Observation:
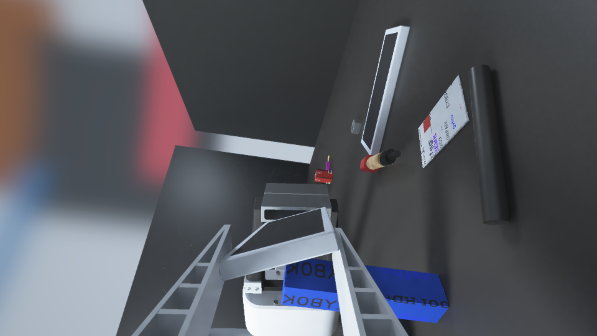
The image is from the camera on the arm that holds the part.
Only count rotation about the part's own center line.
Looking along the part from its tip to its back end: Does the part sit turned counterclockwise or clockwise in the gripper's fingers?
Clockwise

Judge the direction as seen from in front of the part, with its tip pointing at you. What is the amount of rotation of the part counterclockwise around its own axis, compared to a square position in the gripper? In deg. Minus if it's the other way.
-17
